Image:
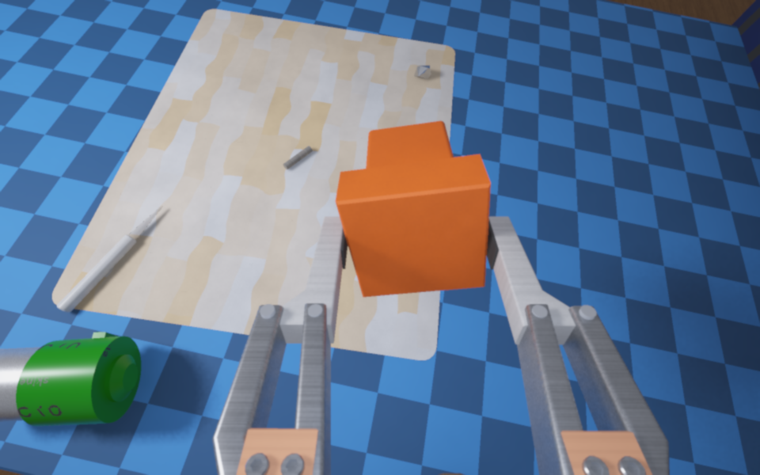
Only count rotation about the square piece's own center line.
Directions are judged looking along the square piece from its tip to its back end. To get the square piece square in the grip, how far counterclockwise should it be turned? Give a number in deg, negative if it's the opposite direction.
8
